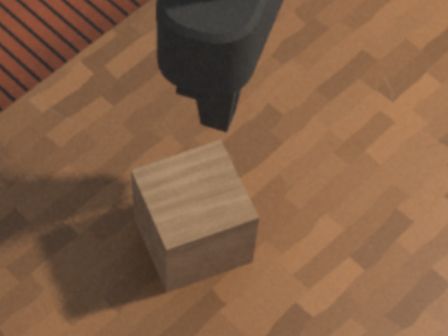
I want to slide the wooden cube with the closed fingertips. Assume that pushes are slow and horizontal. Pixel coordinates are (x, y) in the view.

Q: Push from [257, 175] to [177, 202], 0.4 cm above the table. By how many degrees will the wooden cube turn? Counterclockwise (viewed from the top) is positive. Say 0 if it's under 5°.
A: 49
